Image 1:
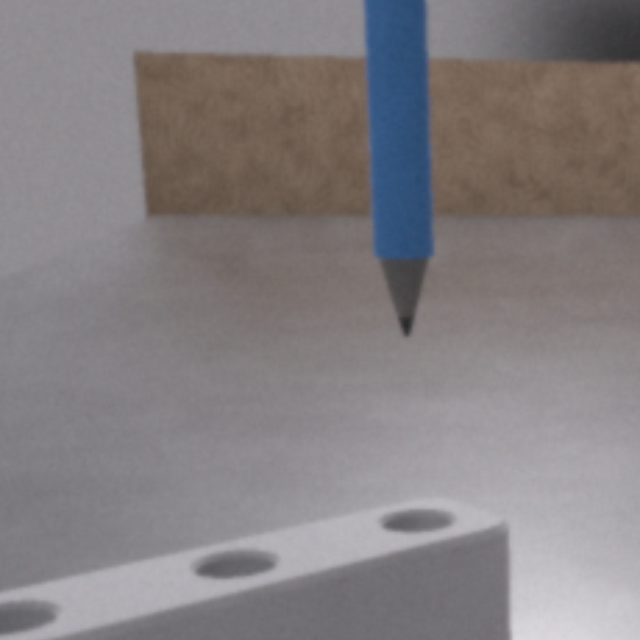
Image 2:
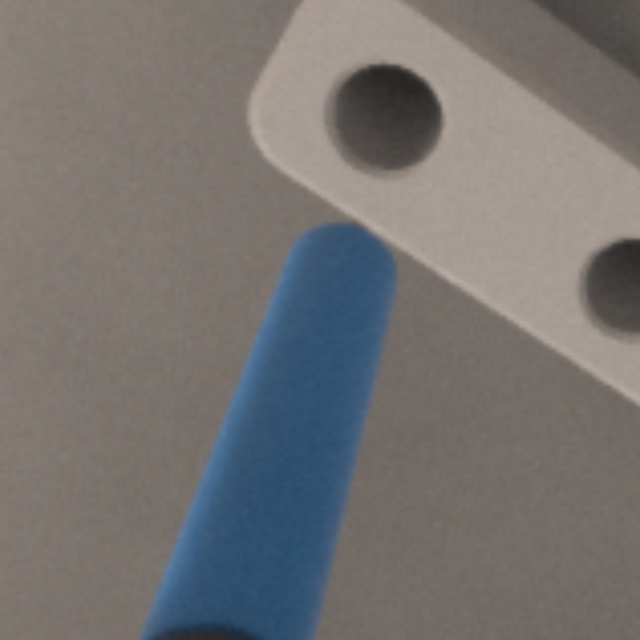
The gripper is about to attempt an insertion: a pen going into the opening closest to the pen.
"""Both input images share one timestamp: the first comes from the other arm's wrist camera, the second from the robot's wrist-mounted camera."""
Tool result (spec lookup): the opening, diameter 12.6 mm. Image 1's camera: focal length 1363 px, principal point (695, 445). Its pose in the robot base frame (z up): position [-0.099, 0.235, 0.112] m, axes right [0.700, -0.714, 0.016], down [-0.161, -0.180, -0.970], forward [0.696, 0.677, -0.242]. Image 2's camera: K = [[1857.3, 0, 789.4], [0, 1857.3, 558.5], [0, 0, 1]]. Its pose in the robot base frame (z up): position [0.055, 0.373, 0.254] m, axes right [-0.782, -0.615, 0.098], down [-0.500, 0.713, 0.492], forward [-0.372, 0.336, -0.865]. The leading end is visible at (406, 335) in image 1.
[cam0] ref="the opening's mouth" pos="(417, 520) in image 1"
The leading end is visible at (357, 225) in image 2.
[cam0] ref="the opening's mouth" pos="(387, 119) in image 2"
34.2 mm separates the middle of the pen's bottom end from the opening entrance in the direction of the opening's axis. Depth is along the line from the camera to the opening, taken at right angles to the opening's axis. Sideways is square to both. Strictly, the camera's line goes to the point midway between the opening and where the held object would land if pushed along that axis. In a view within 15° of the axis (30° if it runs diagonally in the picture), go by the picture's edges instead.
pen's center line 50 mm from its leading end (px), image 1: (396, 42)
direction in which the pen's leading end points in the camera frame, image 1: [-0.02, 0.97, 0.24]
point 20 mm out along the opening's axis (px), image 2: (371, 173)
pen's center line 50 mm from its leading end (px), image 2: (290, 441)
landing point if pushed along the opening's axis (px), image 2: (388, 126)
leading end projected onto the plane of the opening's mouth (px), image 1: (413, 520)
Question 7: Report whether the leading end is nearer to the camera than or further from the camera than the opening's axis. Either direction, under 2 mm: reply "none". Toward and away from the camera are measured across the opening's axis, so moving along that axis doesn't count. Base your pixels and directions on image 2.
none
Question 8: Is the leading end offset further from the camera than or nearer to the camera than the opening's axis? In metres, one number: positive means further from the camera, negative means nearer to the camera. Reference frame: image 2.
0.001
